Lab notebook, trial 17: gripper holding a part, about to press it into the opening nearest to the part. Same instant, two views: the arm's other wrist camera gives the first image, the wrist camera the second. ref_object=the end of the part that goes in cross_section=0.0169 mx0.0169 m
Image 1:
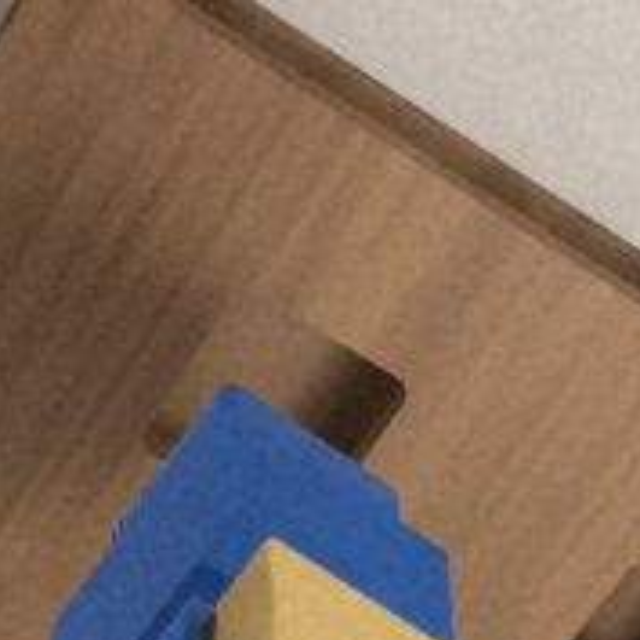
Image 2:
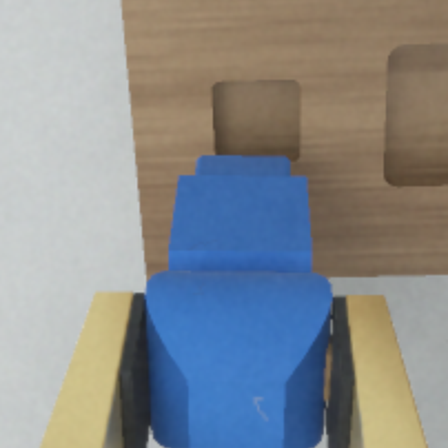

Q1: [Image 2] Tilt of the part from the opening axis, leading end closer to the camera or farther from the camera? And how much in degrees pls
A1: 1° closer
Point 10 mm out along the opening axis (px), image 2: [256, 141]
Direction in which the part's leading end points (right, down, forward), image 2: [0.03, -0.56, 0.82]
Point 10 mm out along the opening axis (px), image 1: [272, 463]
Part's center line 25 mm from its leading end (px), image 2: [240, 264]
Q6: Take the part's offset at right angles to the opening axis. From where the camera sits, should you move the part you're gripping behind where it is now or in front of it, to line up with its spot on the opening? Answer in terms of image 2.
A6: In front
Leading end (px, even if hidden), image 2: [242, 196]
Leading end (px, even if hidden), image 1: [254, 515]
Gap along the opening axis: 28.2 mm
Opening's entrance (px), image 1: [273, 417]
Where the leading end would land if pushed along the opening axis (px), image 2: [244, 137]
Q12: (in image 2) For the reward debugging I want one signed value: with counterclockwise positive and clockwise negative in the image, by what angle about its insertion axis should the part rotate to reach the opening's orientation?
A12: 2°
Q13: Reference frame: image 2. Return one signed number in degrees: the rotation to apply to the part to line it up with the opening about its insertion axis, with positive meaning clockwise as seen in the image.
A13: -2
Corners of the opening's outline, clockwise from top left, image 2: [211, 81], [300, 78], [300, 162], [215, 164]
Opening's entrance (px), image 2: [256, 122]
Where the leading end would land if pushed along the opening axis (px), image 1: [260, 377]
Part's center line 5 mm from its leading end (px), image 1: [252, 542]
